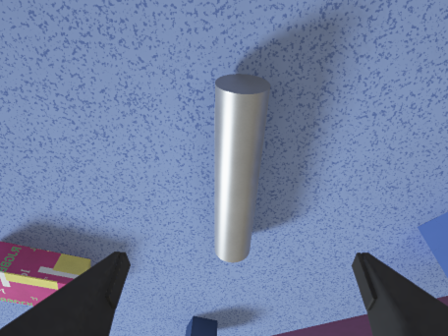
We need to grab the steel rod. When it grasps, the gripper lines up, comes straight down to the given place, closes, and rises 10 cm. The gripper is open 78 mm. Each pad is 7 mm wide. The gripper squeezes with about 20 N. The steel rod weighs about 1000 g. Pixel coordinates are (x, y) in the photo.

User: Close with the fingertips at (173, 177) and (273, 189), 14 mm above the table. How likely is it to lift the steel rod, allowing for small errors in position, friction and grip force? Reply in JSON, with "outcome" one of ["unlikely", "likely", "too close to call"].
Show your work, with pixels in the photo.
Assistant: Way in: clear.
The fingers overlap it by 19 mm from their tips.
Width at the pads: 33 mm
Once gripped, the pads press on it about 5° from head-on.
Weight: about 1000 g
Center of mass: (236, 184), 3 mm horizontally from the middle of where it's gripped
The pads can hold that.
Answer: {"outcome": "likely"}
